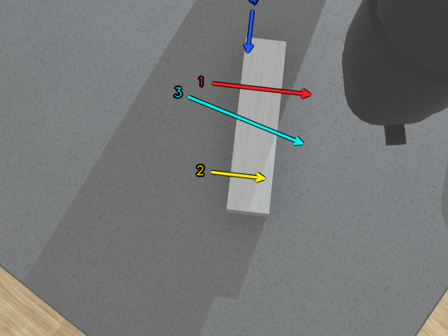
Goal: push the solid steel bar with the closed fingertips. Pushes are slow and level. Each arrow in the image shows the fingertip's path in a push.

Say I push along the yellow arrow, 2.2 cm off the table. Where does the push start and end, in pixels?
From (211, 172) to (263, 178)

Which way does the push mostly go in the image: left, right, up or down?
right

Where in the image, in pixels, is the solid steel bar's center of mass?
(256, 126)

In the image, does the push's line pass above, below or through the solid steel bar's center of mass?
Below it

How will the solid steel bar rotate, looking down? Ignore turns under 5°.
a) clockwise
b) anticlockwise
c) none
b
